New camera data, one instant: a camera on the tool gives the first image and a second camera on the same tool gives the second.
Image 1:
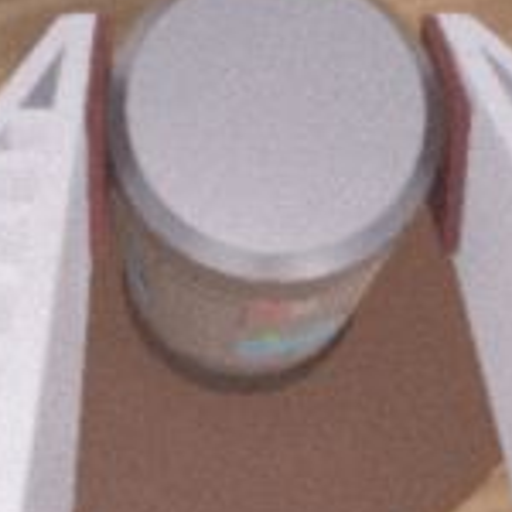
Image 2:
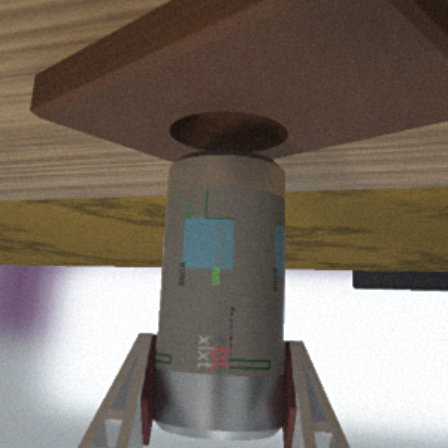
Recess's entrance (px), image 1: (240,273)
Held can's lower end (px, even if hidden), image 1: (243,255)
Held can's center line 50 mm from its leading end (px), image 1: (266,147)
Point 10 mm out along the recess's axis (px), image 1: (243,257)
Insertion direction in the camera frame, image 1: [0.00, 0.38, 0.93]
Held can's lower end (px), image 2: (227,166)
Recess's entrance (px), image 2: (228,134)
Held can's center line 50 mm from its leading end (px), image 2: (219,366)
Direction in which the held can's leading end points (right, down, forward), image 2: [0.05, -0.95, 0.30]
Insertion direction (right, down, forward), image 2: [0.05, -0.95, 0.29]
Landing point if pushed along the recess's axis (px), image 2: (228,135)
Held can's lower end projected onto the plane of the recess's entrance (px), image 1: (240,269)

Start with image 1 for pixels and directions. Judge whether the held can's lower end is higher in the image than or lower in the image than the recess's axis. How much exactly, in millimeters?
Higher, 0.5 mm
